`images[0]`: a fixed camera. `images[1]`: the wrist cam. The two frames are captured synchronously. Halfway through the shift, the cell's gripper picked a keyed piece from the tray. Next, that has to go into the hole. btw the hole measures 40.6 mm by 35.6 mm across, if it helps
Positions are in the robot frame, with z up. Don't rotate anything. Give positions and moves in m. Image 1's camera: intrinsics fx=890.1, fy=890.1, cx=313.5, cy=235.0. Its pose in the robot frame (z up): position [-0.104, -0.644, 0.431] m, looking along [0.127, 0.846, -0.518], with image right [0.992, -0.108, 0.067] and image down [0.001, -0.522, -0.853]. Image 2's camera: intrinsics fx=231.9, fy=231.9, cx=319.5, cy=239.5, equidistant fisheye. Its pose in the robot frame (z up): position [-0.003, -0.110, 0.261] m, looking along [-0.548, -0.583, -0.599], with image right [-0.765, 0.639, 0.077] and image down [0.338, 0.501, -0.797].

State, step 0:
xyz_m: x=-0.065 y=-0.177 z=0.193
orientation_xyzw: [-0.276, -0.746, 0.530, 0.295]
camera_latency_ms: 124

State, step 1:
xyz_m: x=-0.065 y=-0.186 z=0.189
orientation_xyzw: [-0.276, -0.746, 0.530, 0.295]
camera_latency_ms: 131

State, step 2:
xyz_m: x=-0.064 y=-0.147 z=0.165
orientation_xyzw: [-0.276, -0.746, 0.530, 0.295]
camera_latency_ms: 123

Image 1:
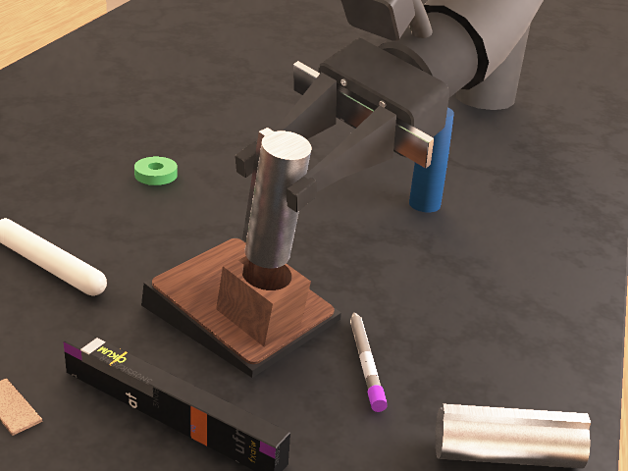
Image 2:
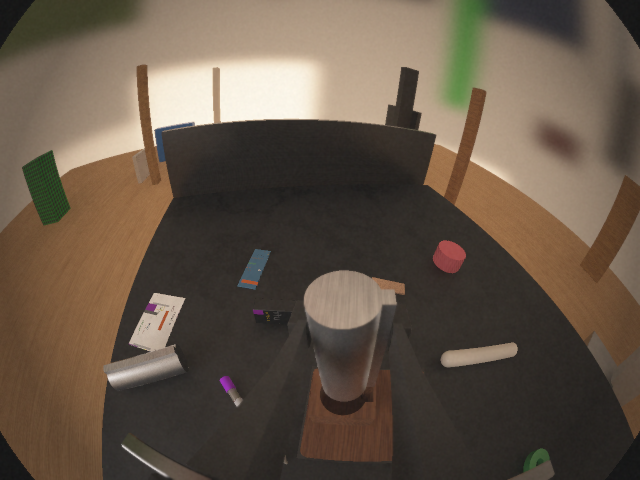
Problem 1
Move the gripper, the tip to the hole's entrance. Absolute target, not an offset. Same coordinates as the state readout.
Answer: x=-0.063 y=-0.142 z=0.145
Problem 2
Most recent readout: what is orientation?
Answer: [-0.276, -0.746, 0.530, 0.295]
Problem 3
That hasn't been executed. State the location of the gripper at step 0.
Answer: x=-0.065 y=-0.177 z=0.193
